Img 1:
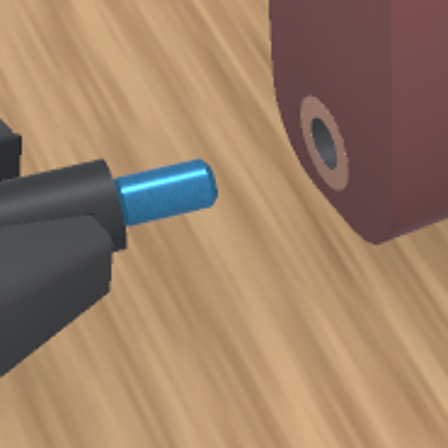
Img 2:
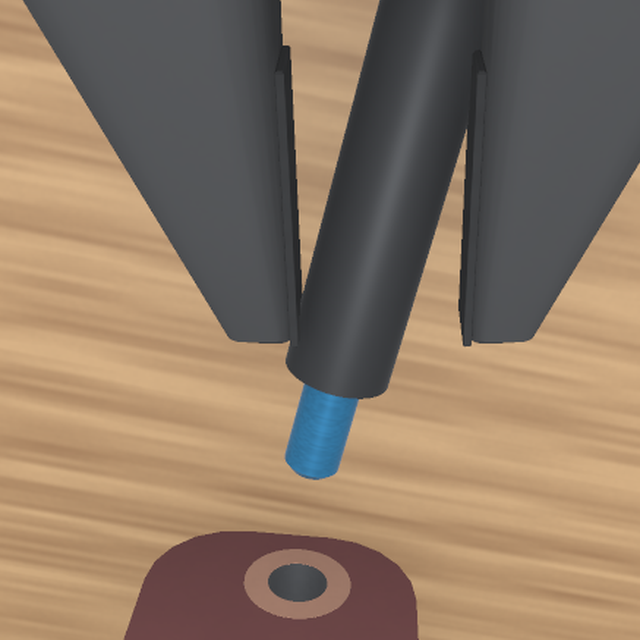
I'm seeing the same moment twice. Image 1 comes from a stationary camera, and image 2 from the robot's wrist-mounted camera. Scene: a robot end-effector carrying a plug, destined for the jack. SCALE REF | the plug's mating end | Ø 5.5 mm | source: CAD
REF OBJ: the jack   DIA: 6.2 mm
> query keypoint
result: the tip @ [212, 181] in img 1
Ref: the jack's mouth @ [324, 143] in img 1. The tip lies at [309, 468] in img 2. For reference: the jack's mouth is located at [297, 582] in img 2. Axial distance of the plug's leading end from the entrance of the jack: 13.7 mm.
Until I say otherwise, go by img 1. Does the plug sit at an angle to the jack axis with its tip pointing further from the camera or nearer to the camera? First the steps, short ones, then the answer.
If it were straight, the plug would be seen about 72° from end-on
It's seen about 80° from end-on
Its back end leans 80 - 72 = 8° further from the camera, so its tip points nearer to the camera
=> nearer
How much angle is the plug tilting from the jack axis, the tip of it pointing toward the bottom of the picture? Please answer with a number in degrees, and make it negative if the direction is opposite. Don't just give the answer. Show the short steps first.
Tip at [212, 181]
10 mm back along its center line: [123, 202]
If it were straight, that would be at [128, 210]
The difference has a component of 9.6 px toward the top of the picture
At about 9.36 px/mm, that's 9.6 / 9.36 = 1.0 mm
Its back end leans asin(1.0 / 10) = 6° that way, so its tip points toward the bottom of the picture
=> 6
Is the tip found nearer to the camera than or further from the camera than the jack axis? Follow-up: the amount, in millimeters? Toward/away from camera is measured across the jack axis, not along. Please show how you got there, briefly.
Img 1: tip at [212, 181], jack at [324, 143]
Img 2: tip at [309, 468], jack at [297, 582]
Let g be the gap along the axis, d the offset away from img 1's camera, and s the offset downward in img 1
s ≈ -0.1 mm
In img 1 it looks 12.9 mm out along the axis: 0.93 g + 0.35 d = 12.9
In img 2 it looks 0.3 mm across the axis (right is positive): 0.76 d - 0.65 s = 0.3
Solving: g = 13.8 mm, d = 0.3 mm
=> further, 0.3 mm
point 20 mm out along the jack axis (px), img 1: [161, 200]
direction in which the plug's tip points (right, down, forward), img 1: [0.92, -0.26, 0.31]
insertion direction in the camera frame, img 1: [0.84, -0.36, 0.41]
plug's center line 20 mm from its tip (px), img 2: [361, 286]
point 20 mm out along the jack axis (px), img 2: [311, 412]
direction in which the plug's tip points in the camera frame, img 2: [-0.26, 0.90, 0.35]
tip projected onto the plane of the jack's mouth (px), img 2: [300, 582]
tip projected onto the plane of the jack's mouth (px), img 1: [323, 142]
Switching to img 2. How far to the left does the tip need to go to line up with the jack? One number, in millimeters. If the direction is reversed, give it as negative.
0.3
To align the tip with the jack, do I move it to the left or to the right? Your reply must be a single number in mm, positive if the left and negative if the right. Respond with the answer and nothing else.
0.3
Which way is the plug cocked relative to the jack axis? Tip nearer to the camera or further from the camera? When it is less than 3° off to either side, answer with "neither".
neither
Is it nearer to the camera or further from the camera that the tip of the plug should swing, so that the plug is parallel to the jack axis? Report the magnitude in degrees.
0°
